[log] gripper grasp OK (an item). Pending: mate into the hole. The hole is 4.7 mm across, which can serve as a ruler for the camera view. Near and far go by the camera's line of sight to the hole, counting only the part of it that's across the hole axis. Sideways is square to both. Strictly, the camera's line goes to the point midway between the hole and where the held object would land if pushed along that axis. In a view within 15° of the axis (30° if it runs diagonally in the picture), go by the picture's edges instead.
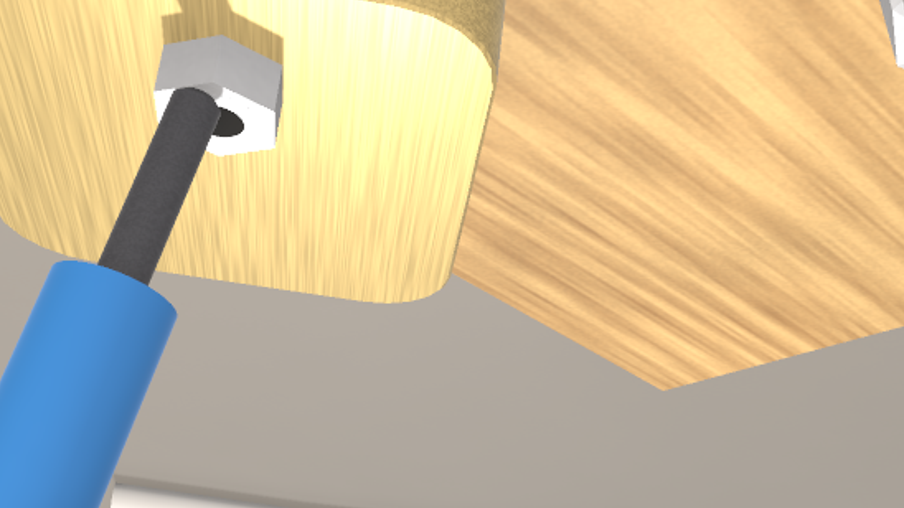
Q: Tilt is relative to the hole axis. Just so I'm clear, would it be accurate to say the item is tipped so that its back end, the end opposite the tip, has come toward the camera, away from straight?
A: No

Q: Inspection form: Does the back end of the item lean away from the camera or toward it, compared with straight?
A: The back end leans 5° away from the camera.

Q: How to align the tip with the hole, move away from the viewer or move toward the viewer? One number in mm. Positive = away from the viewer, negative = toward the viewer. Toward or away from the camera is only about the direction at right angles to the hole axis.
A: 3.4

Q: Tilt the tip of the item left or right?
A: Left

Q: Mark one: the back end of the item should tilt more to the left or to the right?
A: right

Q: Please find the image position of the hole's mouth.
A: [215, 120]

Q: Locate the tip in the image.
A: [199, 98]

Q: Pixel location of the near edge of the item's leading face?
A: [200, 89]

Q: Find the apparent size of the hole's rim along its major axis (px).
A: 59 px

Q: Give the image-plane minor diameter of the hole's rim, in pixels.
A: 30 px

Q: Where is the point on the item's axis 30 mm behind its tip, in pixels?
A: [52, 437]

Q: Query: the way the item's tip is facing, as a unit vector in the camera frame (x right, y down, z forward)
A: [0.26, -0.90, 0.34]

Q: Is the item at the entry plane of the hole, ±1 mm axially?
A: yes

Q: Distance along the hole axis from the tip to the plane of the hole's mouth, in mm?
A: 0.4 mm

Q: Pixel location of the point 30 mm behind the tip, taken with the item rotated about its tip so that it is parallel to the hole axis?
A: [128, 447]

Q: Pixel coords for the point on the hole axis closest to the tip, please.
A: [215, 125]

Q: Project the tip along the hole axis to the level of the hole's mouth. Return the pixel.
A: [200, 93]
